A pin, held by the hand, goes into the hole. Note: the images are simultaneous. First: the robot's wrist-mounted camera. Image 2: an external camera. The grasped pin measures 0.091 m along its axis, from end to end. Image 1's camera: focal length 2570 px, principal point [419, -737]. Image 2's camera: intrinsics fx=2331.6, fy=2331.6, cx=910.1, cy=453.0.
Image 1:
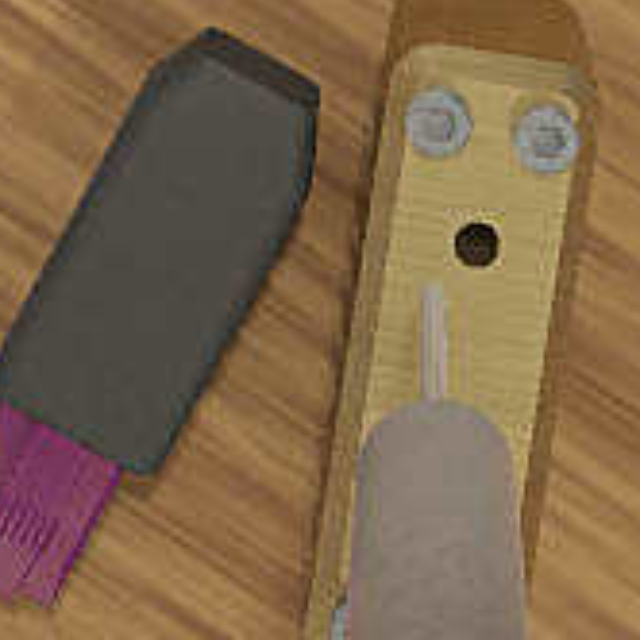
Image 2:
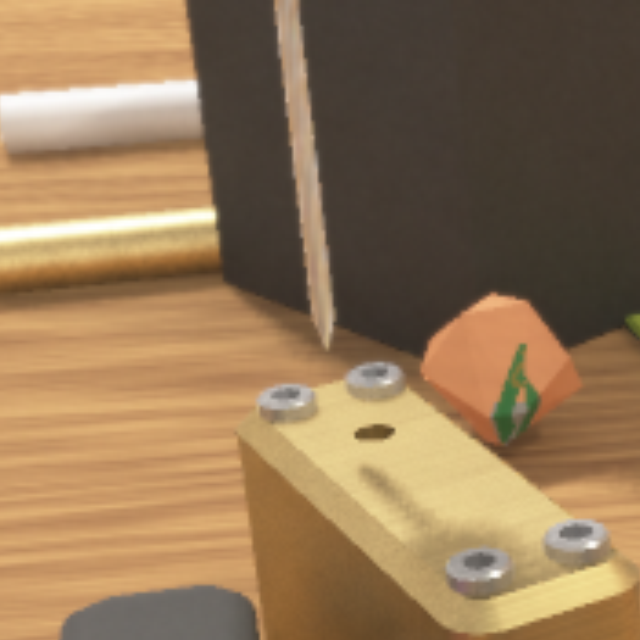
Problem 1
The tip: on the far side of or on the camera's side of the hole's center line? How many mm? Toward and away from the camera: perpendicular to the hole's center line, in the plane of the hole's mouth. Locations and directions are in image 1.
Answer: 0 mm

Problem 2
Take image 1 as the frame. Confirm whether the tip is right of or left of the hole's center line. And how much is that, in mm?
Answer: Left, 4 mm

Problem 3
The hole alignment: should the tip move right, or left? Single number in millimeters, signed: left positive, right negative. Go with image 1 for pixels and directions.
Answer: -4

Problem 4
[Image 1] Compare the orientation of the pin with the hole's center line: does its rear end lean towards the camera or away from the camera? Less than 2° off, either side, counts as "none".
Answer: none
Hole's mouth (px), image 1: [476, 245]
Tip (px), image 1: [433, 282]
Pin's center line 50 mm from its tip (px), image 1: [436, 593]
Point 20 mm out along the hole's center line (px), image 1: [482, 339]
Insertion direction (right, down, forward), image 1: [0.00, 0.04, 1.00]
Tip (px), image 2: [327, 347]
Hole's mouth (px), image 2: [374, 432]
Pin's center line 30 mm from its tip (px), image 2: [287, 17]
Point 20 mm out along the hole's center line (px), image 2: [351, 226]
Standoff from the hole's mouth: 9 mm
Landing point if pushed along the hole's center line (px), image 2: [338, 443]
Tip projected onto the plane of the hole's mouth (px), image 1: [432, 240]
